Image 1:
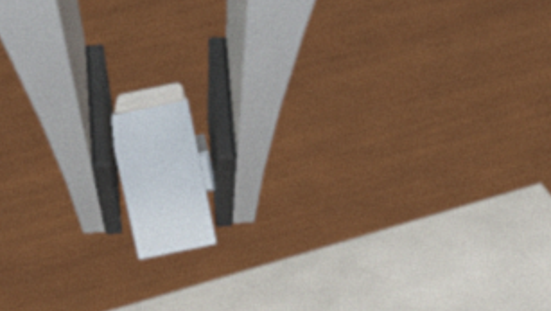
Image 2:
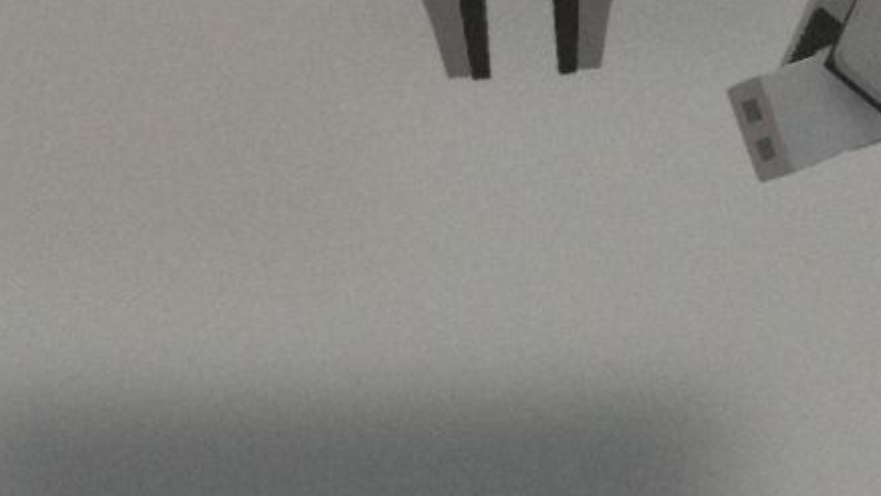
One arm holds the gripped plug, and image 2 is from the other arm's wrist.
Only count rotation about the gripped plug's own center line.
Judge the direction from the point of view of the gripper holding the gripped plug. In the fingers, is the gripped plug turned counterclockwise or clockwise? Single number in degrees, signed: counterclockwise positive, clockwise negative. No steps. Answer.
8
